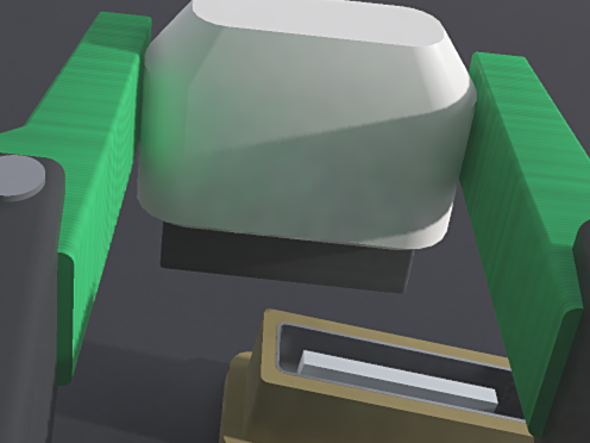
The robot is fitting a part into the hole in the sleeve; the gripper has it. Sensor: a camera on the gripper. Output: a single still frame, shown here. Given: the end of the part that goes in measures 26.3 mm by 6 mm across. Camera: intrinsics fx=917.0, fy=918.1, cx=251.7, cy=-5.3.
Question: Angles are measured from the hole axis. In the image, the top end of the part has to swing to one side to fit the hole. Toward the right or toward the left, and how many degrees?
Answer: Toward the right, 7°
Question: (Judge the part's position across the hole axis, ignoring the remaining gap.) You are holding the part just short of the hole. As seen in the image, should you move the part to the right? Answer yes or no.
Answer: Yes
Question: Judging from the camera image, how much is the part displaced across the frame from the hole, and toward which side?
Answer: 16 mm toward the left
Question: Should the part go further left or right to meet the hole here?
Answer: right
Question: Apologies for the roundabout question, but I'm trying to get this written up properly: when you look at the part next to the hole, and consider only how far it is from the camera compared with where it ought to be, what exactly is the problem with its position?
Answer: It's too far from the camera
